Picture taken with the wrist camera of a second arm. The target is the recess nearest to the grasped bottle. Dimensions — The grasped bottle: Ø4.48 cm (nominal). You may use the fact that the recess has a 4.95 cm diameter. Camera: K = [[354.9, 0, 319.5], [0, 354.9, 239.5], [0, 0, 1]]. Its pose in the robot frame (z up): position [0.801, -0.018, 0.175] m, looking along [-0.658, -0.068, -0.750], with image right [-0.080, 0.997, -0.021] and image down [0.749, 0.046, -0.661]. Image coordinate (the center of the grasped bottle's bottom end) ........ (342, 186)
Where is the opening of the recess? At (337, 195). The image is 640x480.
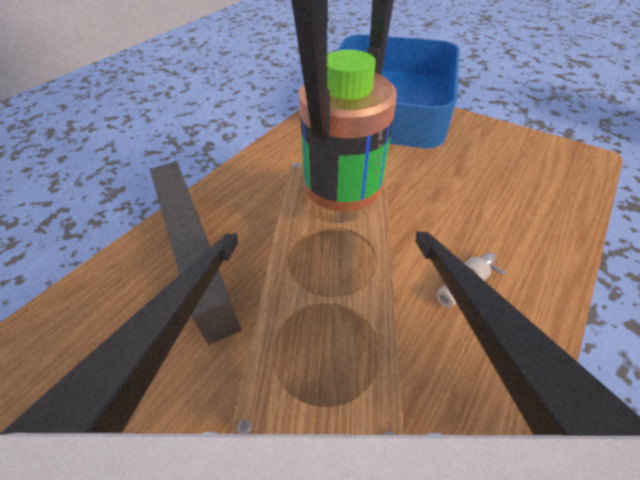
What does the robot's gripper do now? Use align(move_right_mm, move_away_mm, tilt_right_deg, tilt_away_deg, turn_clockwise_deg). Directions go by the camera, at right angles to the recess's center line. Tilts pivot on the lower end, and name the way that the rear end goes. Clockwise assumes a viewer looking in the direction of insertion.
align(-3.4, 15.0, -1, 0, 0)

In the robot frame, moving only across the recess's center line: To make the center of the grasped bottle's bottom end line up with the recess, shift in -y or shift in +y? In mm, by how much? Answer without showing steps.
-y, 4 mm

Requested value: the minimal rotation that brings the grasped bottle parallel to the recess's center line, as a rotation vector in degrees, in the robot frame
[1, 0, 0]

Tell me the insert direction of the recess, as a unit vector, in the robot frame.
[0.00, 0.00, -1.00]
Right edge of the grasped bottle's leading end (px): (377, 188)
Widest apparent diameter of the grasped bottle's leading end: 70 px
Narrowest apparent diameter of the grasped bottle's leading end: 46 px
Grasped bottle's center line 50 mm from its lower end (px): (346, 106)
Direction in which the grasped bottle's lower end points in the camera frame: [0.01, 0.66, 0.75]
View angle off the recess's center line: 48 degrees
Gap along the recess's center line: 20 mm
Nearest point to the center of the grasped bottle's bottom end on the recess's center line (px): (337, 170)
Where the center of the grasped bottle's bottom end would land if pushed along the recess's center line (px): (341, 211)
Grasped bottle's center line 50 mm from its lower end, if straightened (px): (345, 105)
